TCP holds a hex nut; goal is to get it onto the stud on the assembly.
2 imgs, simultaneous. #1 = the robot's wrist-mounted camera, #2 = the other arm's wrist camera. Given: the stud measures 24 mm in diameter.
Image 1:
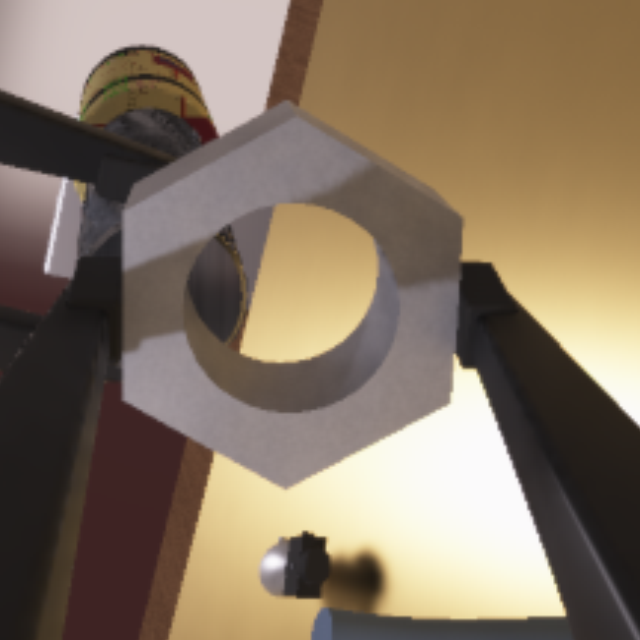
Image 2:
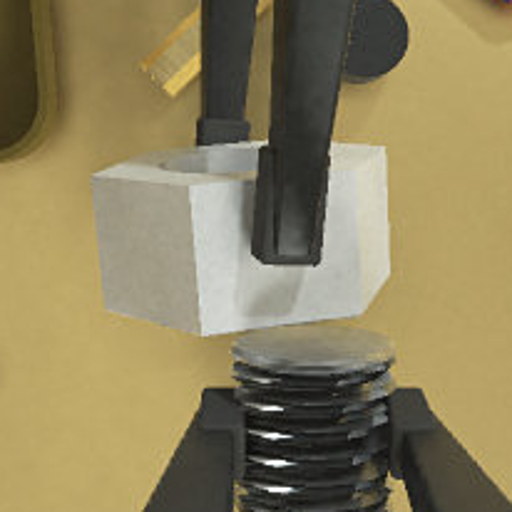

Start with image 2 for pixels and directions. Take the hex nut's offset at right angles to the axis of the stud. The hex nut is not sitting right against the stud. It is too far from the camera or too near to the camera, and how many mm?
Too far from the camera, by 14 mm.
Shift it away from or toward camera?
Toward
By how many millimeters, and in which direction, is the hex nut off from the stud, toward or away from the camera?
14 mm away from the camera
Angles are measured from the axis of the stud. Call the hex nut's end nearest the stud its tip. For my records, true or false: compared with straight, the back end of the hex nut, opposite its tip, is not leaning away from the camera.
True
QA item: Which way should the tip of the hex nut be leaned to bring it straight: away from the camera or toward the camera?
The tip should be leaned 5° toward the camera.
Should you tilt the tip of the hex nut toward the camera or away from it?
toward
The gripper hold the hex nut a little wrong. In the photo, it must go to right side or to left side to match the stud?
Right side
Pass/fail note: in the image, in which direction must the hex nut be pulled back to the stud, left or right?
Right
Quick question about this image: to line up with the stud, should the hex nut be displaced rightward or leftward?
It should be displaced rightward.
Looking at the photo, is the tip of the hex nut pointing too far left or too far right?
It's pointing too far right.
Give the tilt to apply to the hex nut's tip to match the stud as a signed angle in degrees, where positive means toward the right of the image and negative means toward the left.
-3°
